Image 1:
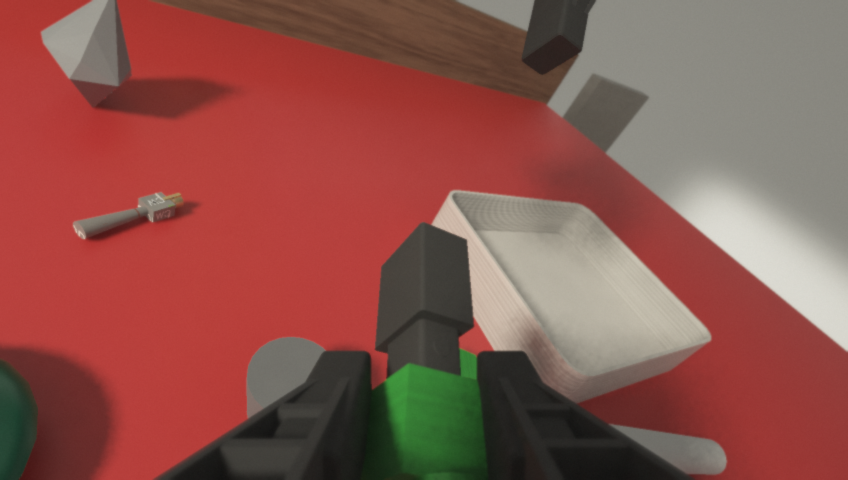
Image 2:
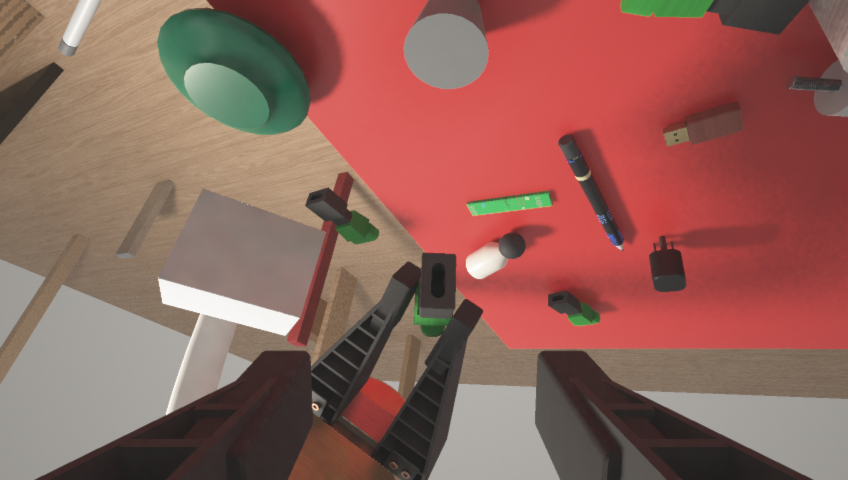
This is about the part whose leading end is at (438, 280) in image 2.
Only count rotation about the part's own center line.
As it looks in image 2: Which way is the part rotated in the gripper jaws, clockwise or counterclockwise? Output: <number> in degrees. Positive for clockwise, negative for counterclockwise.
-31.3
